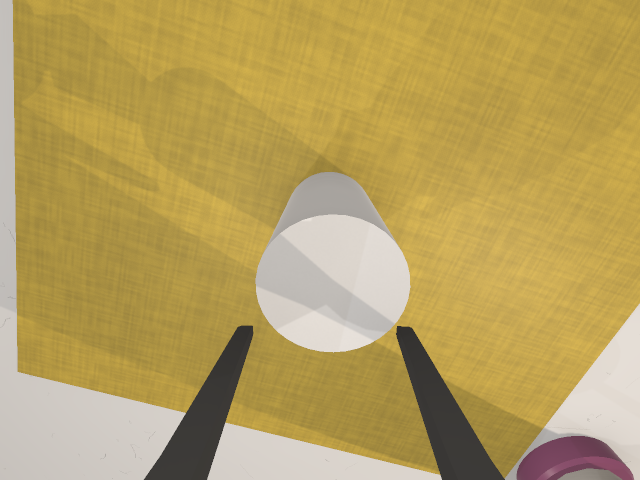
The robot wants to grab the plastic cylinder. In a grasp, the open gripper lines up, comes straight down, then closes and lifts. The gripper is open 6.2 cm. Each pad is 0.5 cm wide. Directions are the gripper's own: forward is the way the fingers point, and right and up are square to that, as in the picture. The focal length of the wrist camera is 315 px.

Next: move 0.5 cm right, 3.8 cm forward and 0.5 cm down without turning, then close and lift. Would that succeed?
No

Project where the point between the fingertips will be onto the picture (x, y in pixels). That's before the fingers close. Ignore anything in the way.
(334, 294)

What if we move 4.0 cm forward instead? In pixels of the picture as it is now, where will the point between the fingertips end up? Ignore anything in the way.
(324, 285)

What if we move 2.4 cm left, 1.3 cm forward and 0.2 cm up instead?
(274, 309)

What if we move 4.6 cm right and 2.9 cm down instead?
(424, 383)

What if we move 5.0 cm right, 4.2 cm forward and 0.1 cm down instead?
(413, 286)
